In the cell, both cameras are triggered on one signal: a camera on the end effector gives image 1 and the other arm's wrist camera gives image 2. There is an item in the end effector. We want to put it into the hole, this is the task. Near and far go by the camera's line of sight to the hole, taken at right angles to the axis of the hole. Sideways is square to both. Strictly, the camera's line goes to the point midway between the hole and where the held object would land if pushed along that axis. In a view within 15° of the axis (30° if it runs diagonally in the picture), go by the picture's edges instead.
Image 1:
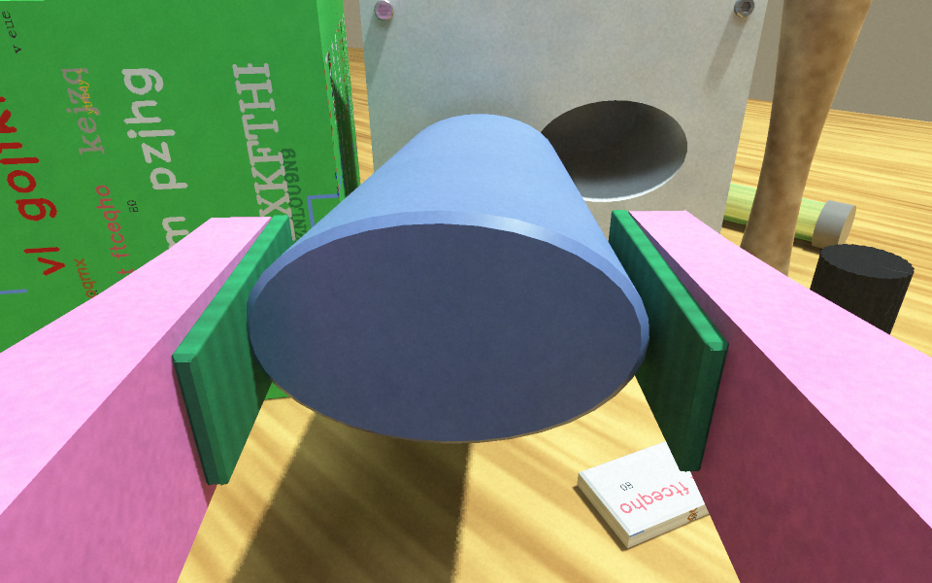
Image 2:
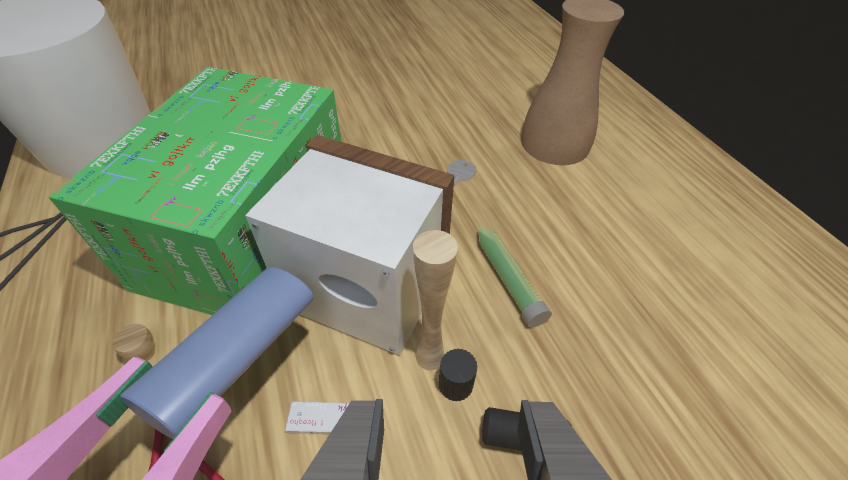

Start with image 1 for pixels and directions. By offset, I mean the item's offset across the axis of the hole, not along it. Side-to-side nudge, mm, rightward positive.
29.3 mm

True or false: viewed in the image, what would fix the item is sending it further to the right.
True

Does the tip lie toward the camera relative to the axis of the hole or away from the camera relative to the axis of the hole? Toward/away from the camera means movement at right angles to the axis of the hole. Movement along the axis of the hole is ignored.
Toward

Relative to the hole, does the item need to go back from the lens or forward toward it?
Back from the lens, 17.3 mm.

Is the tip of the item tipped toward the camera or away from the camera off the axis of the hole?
Away

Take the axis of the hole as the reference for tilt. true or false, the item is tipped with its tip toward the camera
false
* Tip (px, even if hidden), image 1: (479, 163)
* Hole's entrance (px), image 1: (609, 153)
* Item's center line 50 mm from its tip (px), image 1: (469, 213)
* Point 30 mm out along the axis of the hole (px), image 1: (643, 191)
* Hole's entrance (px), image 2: (347, 291)
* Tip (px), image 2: (289, 284)
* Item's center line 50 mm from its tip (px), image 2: (226, 343)
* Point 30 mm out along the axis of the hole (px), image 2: (320, 331)
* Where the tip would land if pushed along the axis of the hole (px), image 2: (299, 272)
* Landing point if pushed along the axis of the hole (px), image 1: (477, 152)

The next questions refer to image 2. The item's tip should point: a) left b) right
a
